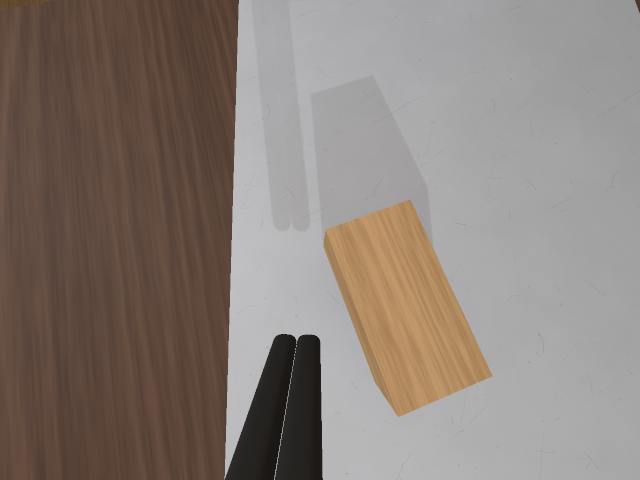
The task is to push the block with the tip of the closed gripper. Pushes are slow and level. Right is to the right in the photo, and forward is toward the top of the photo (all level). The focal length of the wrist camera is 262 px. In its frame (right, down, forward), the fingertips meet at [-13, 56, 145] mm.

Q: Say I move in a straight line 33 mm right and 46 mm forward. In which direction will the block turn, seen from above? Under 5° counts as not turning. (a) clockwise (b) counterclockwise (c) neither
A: a
